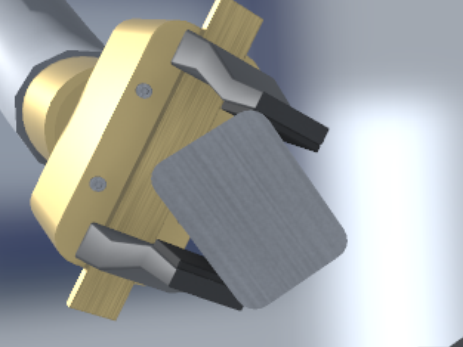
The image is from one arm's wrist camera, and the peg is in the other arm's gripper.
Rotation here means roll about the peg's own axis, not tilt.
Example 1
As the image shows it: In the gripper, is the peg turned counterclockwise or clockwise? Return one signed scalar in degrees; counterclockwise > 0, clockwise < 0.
-30
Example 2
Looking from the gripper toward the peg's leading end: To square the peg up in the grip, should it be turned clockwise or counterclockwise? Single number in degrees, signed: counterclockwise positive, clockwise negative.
-30
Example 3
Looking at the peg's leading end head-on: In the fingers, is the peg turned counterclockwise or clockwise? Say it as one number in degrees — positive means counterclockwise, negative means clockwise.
-30
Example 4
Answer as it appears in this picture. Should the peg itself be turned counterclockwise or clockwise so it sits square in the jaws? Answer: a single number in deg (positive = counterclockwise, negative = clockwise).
30
